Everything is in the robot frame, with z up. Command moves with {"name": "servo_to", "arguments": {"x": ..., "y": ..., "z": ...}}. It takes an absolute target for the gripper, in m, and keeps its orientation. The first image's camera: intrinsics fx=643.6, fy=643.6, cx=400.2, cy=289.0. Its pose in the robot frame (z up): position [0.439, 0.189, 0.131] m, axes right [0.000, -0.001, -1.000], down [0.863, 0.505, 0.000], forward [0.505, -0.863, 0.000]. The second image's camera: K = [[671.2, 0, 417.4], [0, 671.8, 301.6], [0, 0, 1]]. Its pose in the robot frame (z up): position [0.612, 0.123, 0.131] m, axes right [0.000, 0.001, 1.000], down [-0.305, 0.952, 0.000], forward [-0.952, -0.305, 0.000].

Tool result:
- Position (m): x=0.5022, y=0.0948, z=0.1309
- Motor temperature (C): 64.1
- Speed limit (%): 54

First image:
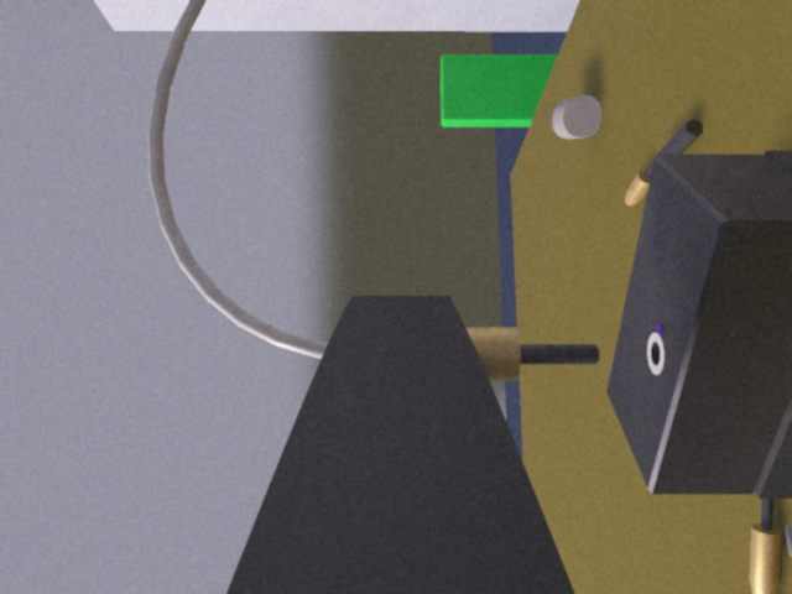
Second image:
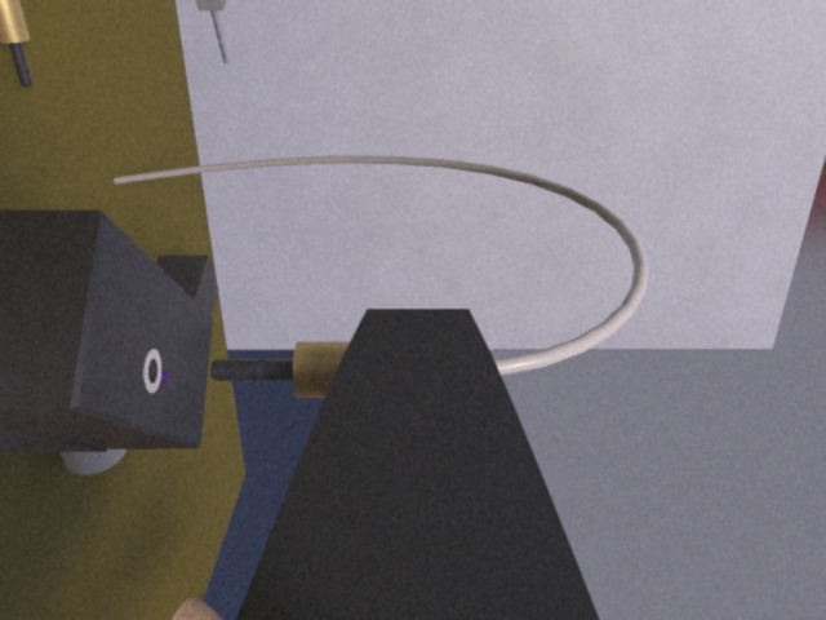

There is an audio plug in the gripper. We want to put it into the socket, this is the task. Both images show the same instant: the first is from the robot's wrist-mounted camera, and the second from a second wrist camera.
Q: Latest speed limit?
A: 54%

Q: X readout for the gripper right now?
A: 0.5022 m

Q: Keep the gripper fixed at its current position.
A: {"name": "servo_to", "arguments": {"x": 0.5022, "y": 0.0948, "z": 0.1309}}

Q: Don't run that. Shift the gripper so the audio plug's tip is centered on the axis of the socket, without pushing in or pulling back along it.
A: {"name": "servo_to", "arguments": {"x": 0.5020, "y": 0.0949, "z": 0.1309}}
